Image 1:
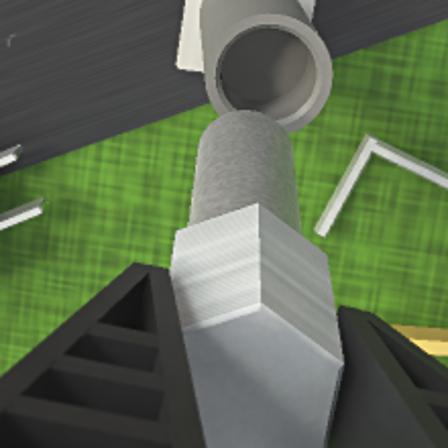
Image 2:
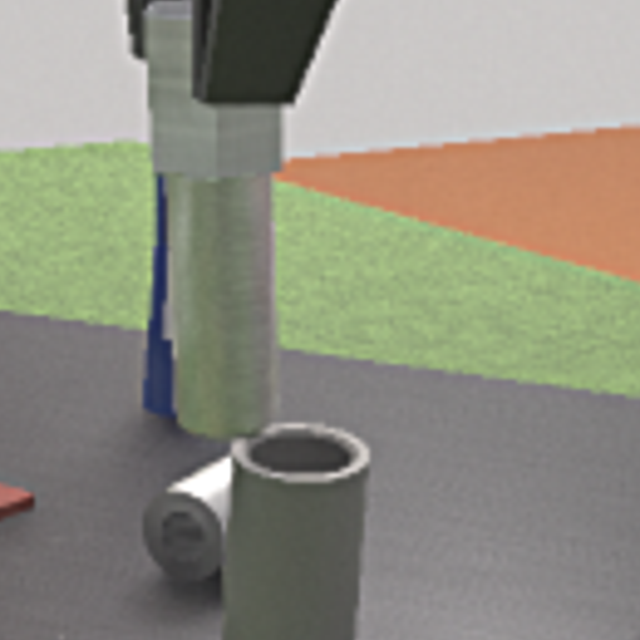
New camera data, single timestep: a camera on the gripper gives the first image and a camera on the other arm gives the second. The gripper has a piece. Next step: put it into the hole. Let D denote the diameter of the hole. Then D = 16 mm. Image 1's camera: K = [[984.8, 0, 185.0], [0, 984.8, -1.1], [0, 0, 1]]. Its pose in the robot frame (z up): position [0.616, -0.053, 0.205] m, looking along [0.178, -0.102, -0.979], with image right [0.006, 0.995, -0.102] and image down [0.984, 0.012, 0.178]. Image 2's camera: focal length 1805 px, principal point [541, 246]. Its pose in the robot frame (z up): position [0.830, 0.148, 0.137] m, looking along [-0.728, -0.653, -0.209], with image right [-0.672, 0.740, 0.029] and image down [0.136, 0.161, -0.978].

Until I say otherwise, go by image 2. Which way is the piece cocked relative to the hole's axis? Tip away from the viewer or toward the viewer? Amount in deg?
1° toward

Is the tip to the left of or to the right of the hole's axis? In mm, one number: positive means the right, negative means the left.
-11.0

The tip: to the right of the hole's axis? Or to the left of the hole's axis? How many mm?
11.0 mm left

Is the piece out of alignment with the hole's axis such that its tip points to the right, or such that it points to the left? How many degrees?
5° right

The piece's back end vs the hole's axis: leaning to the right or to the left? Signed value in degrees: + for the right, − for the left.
-5

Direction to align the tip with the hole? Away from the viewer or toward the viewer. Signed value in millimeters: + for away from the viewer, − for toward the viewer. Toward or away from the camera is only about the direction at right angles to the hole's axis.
+3.9

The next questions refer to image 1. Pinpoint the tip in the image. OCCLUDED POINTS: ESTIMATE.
[245, 150]

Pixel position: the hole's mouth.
[268, 76]

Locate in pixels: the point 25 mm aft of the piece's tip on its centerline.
[244, 221]

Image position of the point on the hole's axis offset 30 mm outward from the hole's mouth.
[288, 136]

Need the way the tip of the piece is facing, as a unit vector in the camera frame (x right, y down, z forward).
[0.06, -0.24, 0.97]

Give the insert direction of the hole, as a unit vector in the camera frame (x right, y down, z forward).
[-0.01, -0.19, 0.98]

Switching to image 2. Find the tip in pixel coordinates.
[228, 427]

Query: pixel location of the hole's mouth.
[301, 451]

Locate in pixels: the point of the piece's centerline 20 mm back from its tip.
[224, 300]

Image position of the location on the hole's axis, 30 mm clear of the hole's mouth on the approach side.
[313, 265]

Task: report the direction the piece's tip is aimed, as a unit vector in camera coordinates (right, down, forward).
[-0.01, 0.96, 0.28]

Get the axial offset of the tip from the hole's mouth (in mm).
5.1

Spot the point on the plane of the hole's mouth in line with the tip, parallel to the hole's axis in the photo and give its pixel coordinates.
[227, 458]

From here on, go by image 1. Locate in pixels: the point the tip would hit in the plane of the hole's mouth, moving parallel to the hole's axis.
[243, 139]

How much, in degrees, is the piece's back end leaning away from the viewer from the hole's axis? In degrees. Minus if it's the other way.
+2

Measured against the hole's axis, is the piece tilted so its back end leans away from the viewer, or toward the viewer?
away

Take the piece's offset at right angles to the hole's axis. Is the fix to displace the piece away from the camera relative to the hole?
No

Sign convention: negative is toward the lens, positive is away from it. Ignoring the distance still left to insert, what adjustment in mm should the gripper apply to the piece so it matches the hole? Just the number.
-9.6
